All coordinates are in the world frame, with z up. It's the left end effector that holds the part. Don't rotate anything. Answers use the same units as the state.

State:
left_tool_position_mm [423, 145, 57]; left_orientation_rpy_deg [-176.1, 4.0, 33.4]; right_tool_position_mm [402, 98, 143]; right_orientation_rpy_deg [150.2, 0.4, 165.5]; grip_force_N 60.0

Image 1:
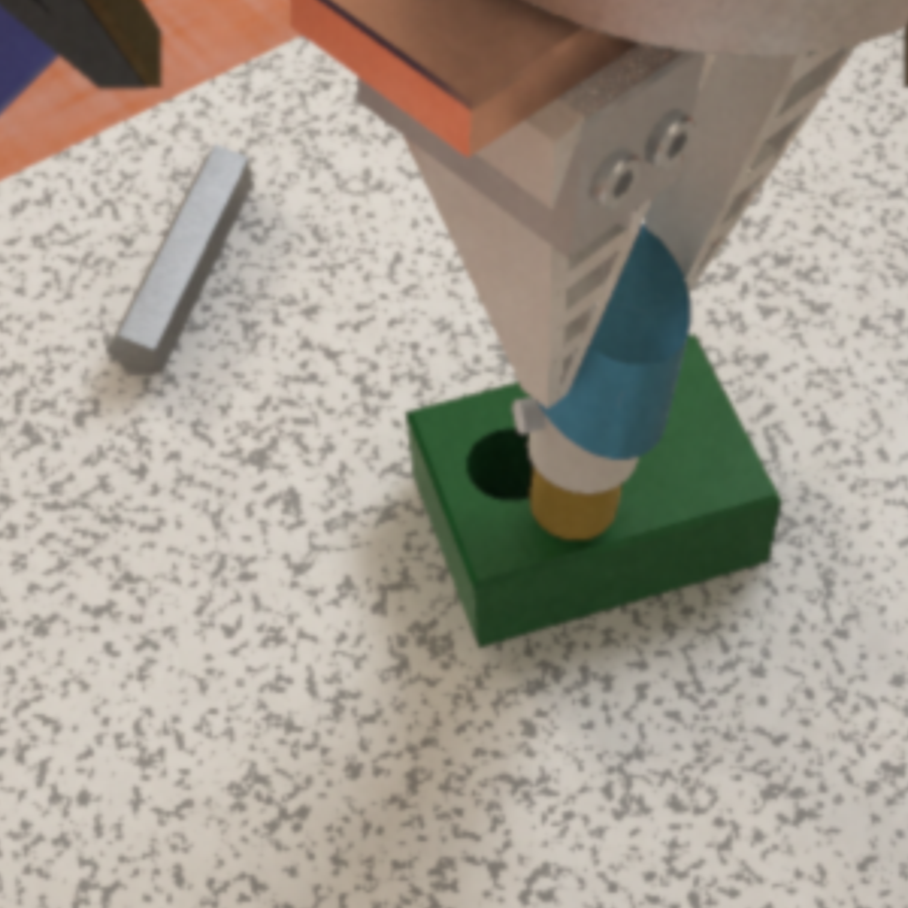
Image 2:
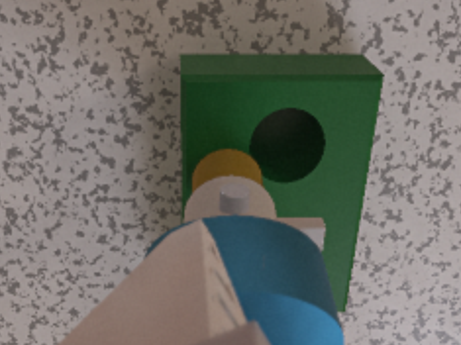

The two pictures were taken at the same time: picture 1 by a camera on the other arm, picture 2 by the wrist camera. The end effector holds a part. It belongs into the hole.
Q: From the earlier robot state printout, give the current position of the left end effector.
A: [423, 145, 57]

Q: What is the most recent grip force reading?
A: 60.0 N
